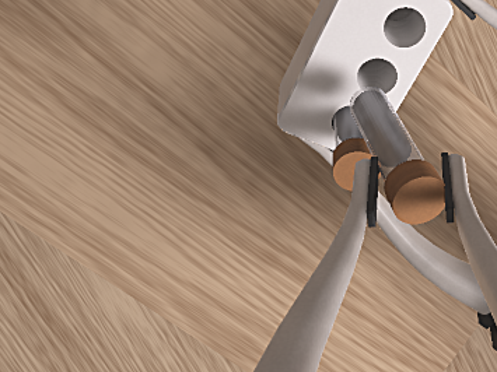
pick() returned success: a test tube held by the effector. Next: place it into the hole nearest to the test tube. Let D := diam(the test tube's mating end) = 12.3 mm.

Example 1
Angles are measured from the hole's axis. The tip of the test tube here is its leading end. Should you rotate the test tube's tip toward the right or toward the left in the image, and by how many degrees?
Toward the right, 10°

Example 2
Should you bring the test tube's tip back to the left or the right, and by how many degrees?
The right, 10°

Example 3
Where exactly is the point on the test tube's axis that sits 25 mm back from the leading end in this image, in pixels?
(389, 142)

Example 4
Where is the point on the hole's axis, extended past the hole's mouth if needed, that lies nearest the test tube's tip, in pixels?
(380, 94)

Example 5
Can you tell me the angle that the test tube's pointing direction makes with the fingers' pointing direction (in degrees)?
17

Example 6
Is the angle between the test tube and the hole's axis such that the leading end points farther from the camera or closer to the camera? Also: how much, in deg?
1° closer

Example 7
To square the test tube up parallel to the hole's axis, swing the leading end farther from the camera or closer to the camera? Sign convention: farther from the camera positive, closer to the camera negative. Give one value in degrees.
1

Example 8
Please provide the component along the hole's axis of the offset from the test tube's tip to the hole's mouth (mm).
13

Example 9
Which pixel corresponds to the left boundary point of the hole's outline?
(356, 80)

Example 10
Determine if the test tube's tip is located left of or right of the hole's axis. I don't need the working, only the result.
Left

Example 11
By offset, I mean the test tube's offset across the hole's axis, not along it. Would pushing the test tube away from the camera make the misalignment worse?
Yes

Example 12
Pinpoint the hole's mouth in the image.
(377, 77)

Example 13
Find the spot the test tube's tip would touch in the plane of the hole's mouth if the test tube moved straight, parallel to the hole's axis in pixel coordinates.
(364, 84)

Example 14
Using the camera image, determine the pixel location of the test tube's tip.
(367, 102)

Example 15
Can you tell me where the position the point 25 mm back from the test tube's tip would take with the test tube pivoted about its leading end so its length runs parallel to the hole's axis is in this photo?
(374, 144)
